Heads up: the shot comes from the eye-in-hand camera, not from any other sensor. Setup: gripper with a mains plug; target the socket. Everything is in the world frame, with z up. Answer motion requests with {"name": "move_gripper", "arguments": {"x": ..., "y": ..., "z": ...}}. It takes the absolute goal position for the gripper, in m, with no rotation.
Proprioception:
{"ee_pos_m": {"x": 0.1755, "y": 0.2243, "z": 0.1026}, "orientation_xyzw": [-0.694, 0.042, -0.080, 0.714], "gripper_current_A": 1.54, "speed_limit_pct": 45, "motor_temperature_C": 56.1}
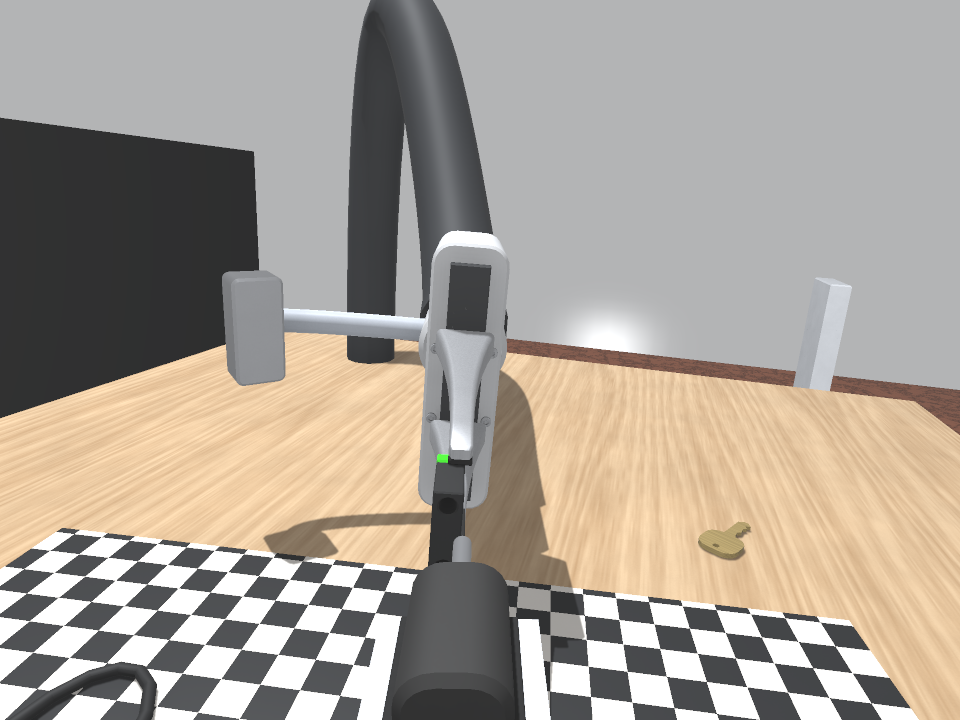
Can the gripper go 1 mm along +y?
{"name": "move_gripper", "arguments": {"x": 0.1755, "y": 0.2253, "z": 0.1026}}
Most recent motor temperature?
56.1 C
